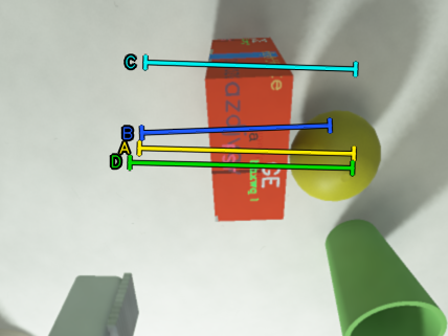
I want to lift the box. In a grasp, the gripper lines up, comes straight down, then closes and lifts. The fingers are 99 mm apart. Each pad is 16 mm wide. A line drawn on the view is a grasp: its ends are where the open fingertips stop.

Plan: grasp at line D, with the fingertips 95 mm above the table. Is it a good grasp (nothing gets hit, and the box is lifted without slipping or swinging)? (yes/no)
no
